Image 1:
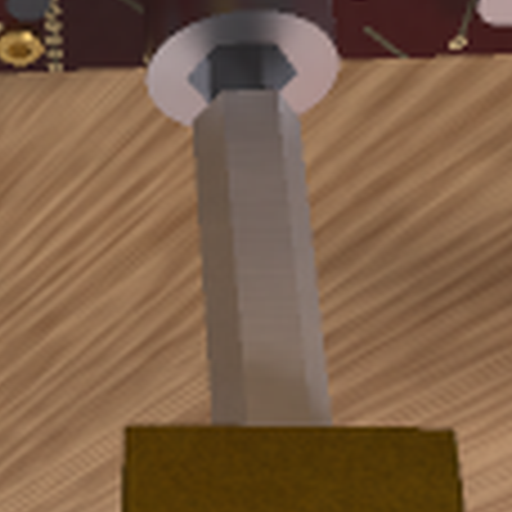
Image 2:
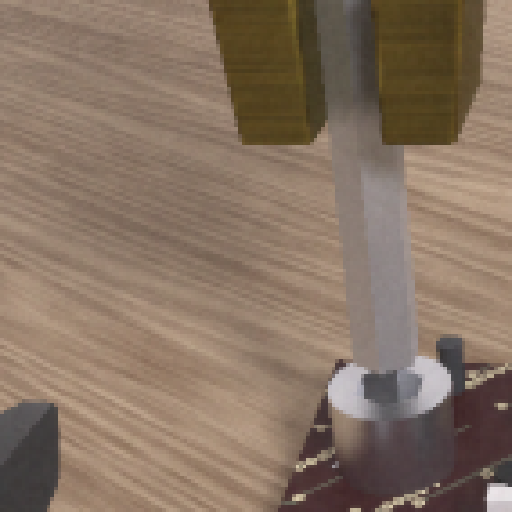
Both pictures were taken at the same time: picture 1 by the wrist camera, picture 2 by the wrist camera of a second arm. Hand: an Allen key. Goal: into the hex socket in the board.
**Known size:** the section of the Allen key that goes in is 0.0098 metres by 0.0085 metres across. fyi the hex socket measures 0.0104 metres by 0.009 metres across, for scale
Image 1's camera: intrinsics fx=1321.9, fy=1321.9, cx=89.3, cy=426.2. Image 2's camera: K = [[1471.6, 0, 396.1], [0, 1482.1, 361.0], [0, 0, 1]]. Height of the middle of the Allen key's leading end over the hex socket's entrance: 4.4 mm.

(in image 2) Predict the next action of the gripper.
It's lined up and straight, so slide it straight in.
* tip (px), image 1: [245, 114]
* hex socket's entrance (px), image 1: [242, 75]
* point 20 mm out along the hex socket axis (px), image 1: [258, 264]
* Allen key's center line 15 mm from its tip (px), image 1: [257, 257]
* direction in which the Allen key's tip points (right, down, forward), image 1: [-0.02, -0.92, 0.40]
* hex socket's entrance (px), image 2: [389, 385]
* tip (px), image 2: [386, 359]
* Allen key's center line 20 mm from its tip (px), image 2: [374, 231]
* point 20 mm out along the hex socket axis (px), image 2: [377, 260]
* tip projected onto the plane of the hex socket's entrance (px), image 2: [389, 385]
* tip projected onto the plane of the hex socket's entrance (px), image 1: [241, 75]
